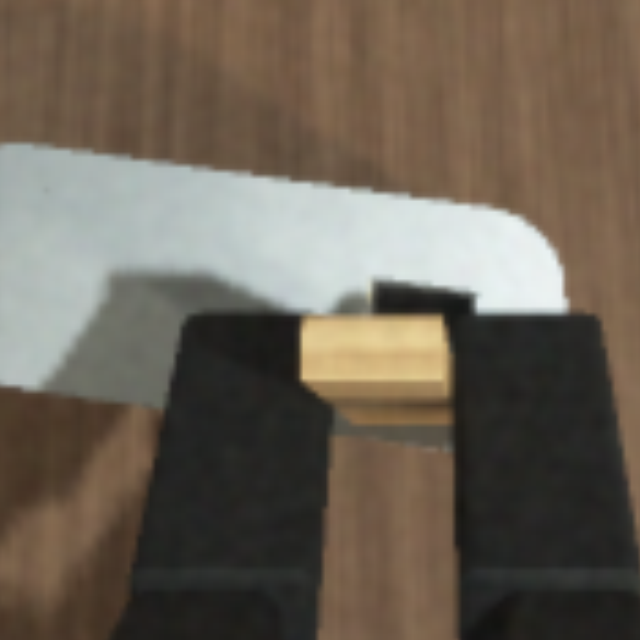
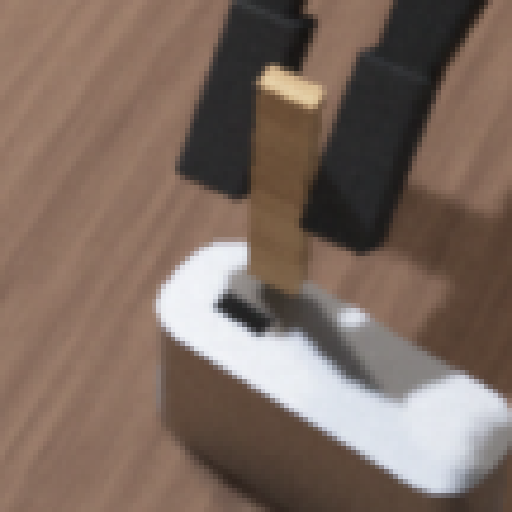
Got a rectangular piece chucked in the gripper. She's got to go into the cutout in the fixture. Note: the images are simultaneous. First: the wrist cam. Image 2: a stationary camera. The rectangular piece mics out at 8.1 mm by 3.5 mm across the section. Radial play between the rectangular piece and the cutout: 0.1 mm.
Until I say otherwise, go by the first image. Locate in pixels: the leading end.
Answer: (404, 400)
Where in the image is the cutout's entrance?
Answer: (420, 311)
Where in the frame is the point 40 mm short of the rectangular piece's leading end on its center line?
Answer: (375, 354)
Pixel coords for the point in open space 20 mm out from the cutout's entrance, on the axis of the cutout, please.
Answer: (418, 290)
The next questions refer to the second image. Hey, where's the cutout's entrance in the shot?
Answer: (244, 313)
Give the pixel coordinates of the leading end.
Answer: (276, 276)
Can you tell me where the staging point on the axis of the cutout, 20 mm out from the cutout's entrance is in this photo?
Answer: (248, 227)
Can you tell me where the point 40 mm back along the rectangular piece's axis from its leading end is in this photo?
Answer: (290, 106)
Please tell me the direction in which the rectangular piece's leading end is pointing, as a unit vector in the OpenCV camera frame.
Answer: [0.02, 0.58, 0.81]
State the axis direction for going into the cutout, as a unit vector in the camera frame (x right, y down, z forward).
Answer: [0.02, 0.62, 0.78]
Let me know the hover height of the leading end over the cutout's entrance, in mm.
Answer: 2 mm
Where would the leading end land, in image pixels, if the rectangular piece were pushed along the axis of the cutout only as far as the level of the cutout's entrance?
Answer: (275, 283)
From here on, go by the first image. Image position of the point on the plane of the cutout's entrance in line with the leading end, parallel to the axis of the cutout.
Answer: (404, 401)
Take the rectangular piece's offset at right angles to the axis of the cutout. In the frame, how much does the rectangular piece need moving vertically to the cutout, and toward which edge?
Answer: 7 mm, toward the top edge
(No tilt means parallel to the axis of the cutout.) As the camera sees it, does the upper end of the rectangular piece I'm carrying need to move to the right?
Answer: Yes
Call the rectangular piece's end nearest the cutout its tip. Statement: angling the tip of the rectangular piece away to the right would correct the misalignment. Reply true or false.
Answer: false
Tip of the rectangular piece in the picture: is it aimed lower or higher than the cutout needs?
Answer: lower
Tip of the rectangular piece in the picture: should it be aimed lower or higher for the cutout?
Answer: higher
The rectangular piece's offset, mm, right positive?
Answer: -1 mm
